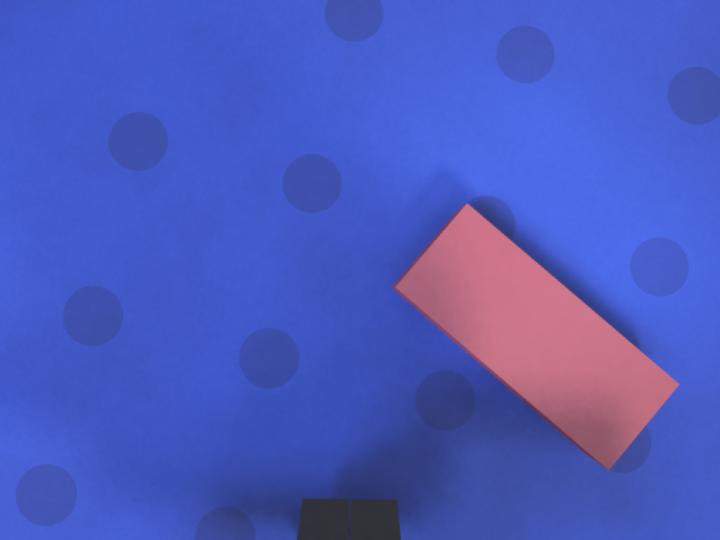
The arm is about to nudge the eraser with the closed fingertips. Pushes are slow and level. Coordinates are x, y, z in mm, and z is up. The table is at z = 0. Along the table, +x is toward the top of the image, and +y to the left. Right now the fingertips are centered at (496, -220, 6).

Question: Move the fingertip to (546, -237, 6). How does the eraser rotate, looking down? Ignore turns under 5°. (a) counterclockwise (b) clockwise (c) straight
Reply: b
